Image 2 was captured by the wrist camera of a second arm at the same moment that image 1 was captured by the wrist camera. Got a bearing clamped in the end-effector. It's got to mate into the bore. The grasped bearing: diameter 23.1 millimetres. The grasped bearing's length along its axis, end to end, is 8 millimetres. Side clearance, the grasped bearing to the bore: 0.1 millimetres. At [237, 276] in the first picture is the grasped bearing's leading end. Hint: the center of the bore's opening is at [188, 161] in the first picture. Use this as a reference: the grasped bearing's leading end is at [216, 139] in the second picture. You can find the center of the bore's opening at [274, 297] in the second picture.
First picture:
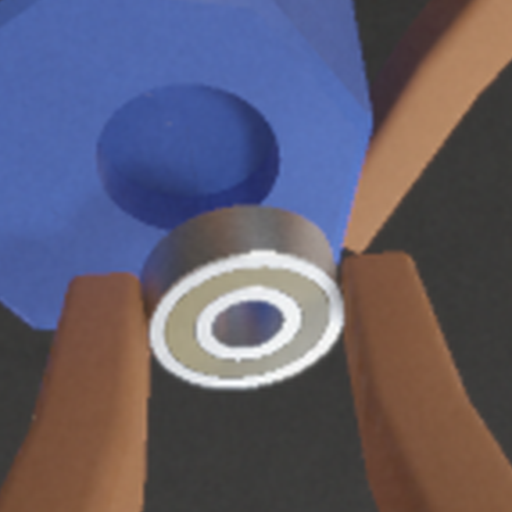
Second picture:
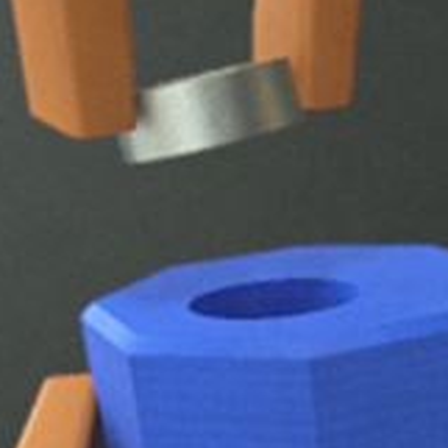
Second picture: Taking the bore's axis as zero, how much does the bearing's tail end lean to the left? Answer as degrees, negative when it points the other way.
9

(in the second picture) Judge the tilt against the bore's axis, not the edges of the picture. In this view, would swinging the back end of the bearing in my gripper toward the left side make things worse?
Yes

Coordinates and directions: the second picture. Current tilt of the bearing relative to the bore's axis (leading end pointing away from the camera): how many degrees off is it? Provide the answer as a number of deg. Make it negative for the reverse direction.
-2

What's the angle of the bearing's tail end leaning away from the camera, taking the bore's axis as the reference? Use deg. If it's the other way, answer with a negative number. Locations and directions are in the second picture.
2

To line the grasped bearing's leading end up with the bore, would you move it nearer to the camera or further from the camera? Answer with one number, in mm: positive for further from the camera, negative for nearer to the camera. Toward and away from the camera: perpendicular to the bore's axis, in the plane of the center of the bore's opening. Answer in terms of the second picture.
1.7

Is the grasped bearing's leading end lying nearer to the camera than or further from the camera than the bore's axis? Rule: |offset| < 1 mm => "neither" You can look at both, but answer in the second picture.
Nearer
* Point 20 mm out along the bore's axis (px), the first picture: [192, 265]
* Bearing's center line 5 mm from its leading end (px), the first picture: [244, 307]
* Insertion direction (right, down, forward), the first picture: [-0.10, -0.73, 0.68]
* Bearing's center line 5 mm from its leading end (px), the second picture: [204, 98]
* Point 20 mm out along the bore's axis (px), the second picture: [256, 144]
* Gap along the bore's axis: 21.2 mm
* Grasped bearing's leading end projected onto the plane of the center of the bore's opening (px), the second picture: [237, 304]
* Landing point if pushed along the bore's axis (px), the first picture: [230, 165]

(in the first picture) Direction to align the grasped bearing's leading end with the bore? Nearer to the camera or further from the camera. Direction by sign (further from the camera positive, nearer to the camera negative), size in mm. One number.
-0.9

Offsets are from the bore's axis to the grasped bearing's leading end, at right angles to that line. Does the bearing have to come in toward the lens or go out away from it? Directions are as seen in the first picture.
in
